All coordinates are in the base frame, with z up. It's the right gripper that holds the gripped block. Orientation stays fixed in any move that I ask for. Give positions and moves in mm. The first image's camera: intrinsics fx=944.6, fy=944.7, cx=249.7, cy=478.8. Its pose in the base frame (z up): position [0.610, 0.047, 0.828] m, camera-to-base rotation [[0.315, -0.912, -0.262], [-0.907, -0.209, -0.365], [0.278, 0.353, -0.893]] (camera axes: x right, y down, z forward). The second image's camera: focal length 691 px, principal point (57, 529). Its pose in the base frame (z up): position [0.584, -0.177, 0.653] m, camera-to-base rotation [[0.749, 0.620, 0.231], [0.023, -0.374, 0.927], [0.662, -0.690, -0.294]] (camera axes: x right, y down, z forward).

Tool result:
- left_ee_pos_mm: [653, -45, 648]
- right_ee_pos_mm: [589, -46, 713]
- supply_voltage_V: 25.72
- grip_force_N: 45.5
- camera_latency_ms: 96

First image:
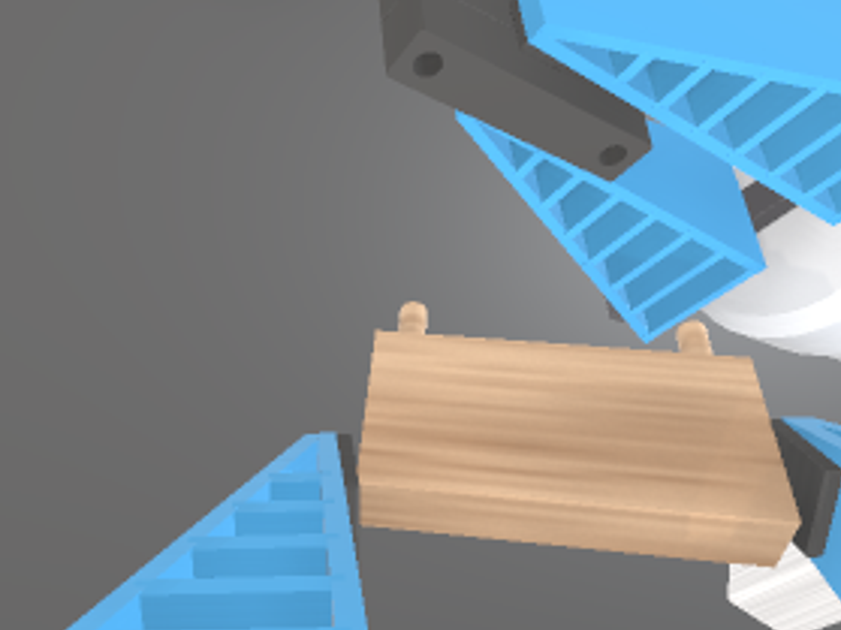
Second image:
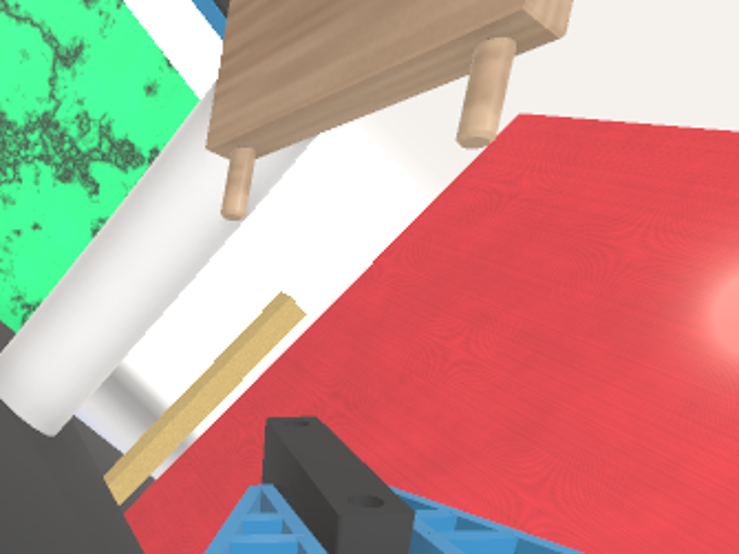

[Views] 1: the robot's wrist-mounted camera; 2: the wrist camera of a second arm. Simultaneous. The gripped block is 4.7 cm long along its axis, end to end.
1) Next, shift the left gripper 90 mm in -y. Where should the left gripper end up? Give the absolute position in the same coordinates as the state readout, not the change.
[653, -135, 648]
